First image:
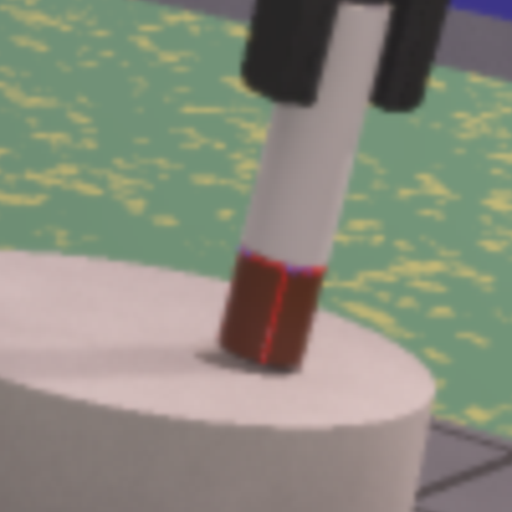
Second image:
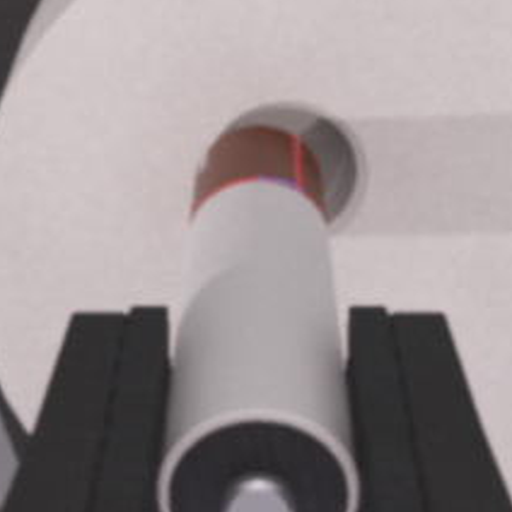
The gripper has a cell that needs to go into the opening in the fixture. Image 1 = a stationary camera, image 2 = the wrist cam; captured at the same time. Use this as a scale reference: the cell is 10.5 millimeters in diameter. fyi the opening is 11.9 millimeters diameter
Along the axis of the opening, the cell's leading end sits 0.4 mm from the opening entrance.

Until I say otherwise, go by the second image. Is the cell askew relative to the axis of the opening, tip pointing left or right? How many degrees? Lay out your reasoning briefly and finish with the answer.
Tip at (258, 183)
30 mm back along its center line: (258, 365)
If it were straight, that would be at (280, 380)
The difference has a component of 19.6 px left
At about 16.23 px/mm, that's 19.6 / 16.23 = 1.2 mm
Its tail end leans asin(1.2 / 30) = 2° that way, so its tip points right
So: right, 2°
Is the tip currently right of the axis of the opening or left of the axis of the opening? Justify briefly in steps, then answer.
Tip at (258, 183), opening at (286, 179)
Gap along the axis ≈ 0.4 mm
Pushed straight in, it lands at (258, 181)
Its miss has a component of 28.4 px left
Scale that way ≈ 12.14 px/mm
Offset = 28.4 / 12.14 = 2.3 mm
So: left
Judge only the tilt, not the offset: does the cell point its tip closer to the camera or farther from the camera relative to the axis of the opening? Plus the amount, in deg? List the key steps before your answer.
Tip at (258, 183)
30 mm back along its center line: (258, 365)
If it were straight, that would be at (280, 380)
The difference has a component of 17.5 px closer to the camera
At about 13.69 px/mm, that's 17.5 / 13.69 = 1.3 mm
Its tail end leans asin(1.3 / 30) = 2° that way, so its tip points farther from the camera
So: farther, 2°
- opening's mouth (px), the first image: (244, 357)
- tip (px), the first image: (259, 353)
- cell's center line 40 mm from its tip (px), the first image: (339, 26)
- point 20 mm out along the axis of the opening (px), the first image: (274, 193)
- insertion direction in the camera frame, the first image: [-0.16, 0.96, 0.22]
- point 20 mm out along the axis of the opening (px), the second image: (305, 295)
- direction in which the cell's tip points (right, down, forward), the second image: [0.00, -0.43, 0.90]
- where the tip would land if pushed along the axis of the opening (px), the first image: (258, 356)
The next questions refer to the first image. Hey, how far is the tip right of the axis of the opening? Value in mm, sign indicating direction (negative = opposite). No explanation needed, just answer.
+1.6
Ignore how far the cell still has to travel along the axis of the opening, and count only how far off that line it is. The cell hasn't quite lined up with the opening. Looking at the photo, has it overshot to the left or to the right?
It has overshot to the right.
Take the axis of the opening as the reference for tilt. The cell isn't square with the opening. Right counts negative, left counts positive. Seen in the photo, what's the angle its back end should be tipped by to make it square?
3°
